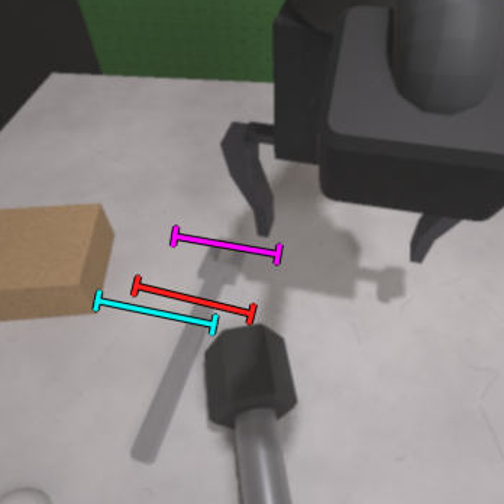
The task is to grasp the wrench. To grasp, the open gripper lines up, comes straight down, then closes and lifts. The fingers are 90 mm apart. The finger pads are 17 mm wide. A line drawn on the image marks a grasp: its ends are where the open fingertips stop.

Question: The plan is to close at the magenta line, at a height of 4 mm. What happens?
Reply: It's held firmly, and lifts cleanly.
